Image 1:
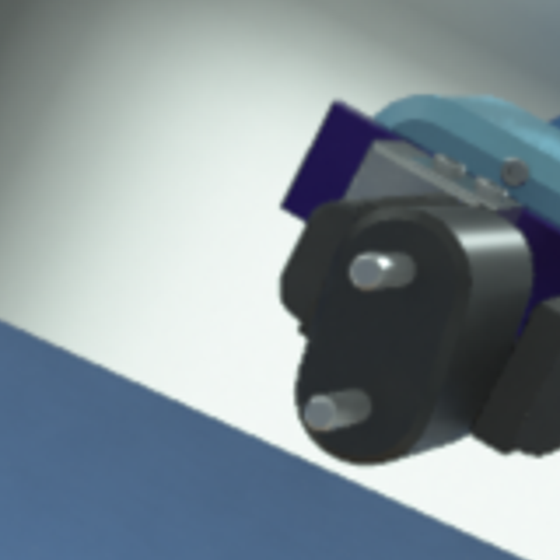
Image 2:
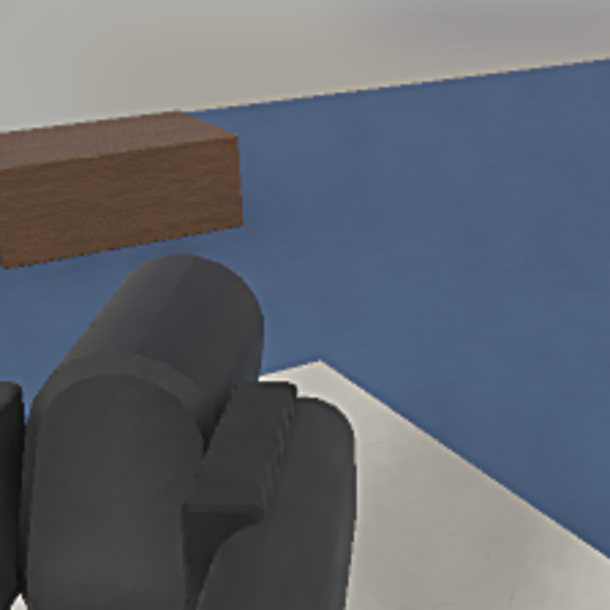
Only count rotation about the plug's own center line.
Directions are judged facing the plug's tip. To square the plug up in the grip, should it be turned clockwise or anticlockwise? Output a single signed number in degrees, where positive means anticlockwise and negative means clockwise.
-10
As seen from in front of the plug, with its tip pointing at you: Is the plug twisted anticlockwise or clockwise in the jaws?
Anticlockwise
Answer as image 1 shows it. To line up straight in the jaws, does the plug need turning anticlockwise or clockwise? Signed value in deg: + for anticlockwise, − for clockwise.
-10
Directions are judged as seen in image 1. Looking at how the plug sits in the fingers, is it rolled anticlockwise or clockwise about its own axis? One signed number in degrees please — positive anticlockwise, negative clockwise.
10
